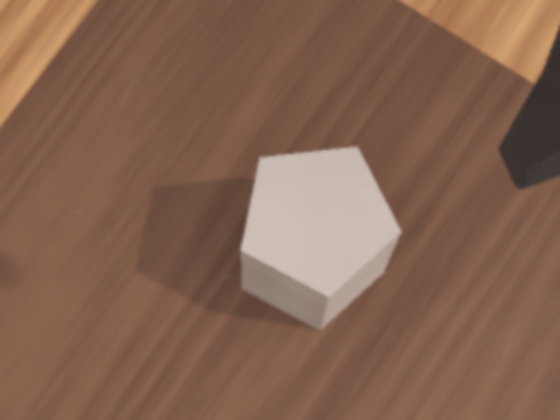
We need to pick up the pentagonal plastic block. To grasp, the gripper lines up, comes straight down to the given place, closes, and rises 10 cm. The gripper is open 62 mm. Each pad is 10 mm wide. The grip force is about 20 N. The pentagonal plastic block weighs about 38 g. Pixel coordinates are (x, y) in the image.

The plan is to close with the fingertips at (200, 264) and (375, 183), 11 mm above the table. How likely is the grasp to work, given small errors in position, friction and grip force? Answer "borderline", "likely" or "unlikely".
likely
